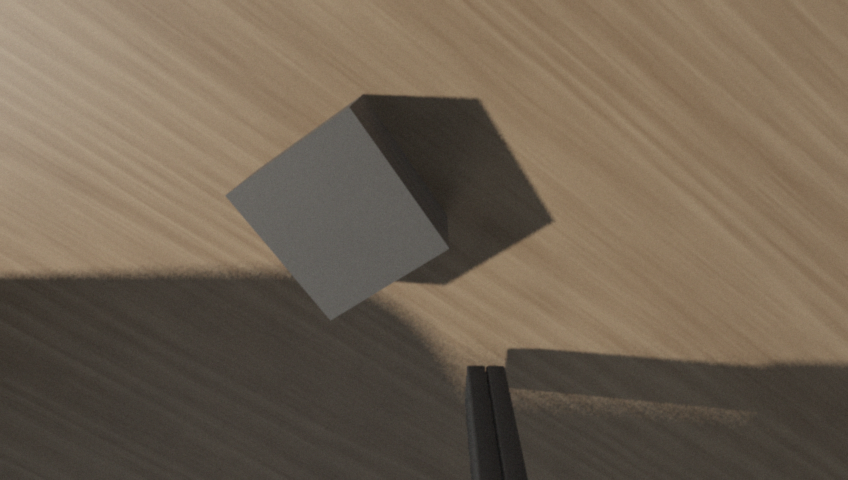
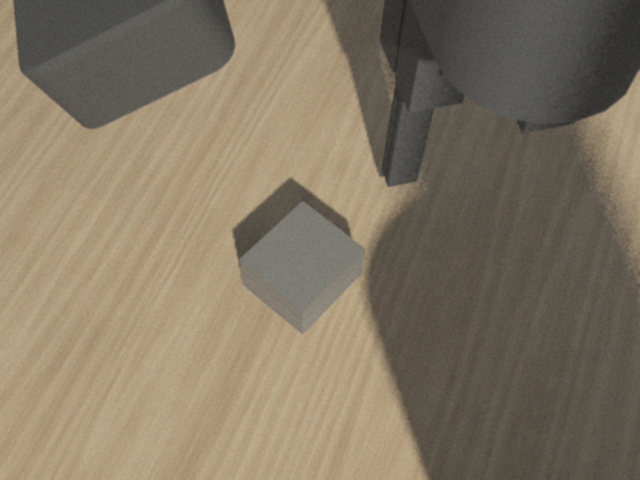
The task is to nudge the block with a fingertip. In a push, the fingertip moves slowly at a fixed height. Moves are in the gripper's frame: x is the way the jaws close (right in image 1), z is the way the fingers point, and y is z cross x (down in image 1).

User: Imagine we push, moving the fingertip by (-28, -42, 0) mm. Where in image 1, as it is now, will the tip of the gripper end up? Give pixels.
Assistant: (358, 214)

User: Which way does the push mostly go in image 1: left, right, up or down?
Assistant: up

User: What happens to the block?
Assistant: It slides along with almost no turn.

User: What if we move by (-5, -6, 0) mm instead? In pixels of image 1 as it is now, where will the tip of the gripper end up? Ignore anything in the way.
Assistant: (463, 363)
